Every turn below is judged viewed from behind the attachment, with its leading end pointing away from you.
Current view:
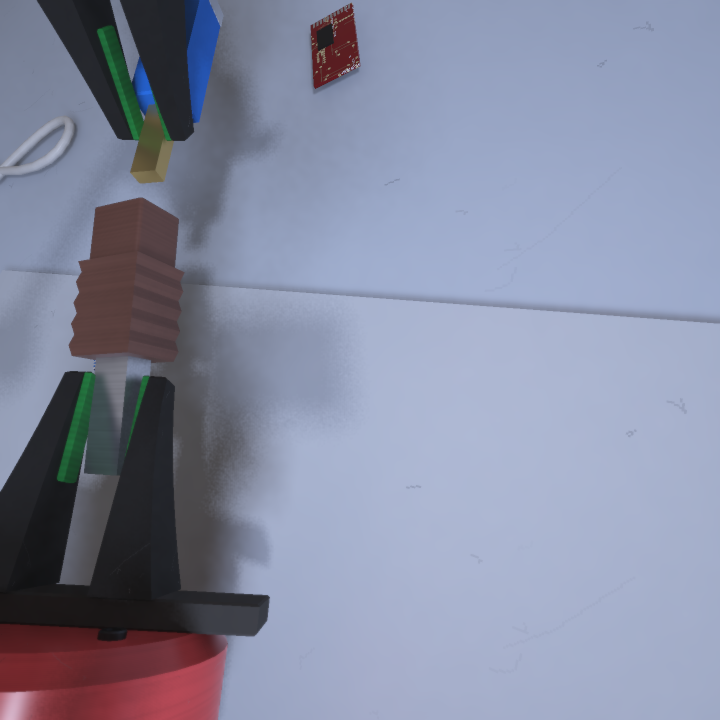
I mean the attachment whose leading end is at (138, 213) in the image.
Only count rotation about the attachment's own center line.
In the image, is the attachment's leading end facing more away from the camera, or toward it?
Away
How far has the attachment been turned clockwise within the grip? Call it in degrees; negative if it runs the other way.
-24
